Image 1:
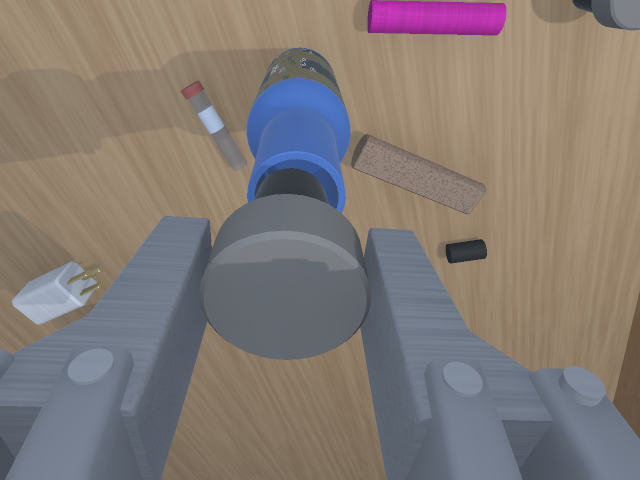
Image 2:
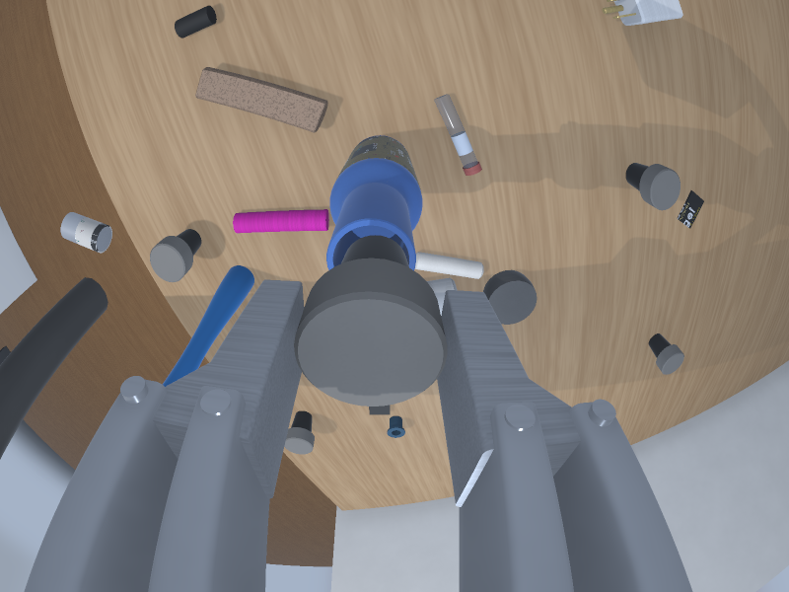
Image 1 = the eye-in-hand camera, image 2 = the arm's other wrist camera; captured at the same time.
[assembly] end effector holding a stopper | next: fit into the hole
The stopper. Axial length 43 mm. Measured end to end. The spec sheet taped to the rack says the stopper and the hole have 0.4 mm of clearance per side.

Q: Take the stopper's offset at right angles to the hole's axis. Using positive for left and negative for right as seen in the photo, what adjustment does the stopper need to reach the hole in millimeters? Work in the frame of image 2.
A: +1.4 mm
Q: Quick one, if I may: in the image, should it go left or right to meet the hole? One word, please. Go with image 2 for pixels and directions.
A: left
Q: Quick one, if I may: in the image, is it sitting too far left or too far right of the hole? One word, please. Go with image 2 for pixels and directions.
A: right
